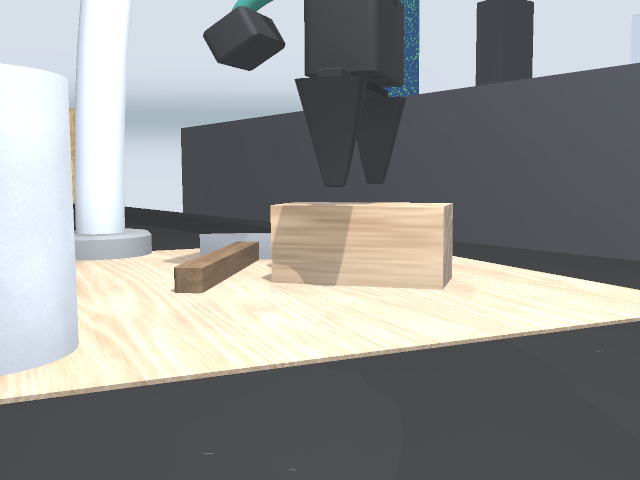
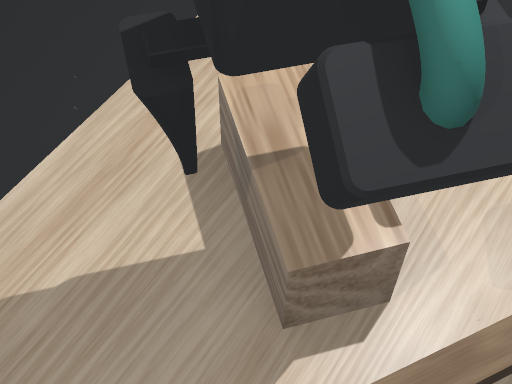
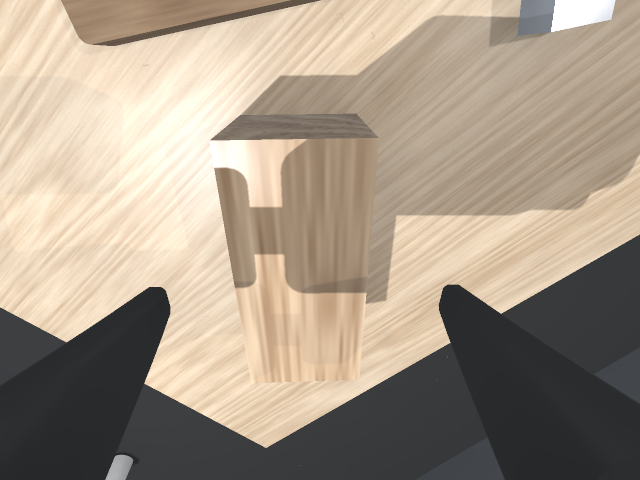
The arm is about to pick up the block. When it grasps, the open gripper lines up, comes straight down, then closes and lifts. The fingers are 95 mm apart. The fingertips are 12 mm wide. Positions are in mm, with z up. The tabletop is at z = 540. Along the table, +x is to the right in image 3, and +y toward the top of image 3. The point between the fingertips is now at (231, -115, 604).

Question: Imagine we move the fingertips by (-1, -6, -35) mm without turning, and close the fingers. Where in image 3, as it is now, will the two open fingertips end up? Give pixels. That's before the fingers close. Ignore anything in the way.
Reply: (198, 259) and (408, 258)

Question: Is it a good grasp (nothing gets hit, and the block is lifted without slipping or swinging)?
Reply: Yes.

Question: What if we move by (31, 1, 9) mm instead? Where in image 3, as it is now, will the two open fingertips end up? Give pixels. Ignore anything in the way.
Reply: (253, 313) and (543, 309)
